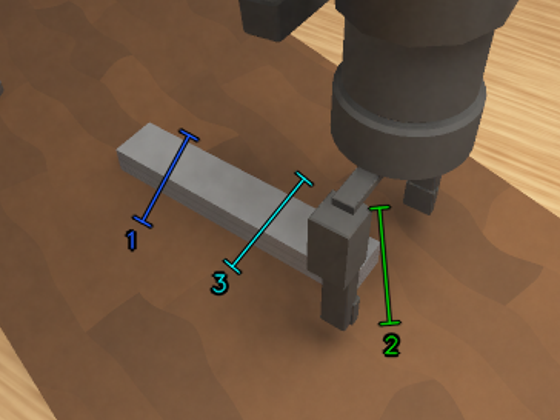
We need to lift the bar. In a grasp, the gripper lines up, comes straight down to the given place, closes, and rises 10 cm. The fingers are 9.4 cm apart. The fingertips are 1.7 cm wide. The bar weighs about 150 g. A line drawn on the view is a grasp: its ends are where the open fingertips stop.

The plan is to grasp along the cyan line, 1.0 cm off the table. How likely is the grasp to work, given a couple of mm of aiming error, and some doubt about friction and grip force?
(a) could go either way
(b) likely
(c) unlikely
b
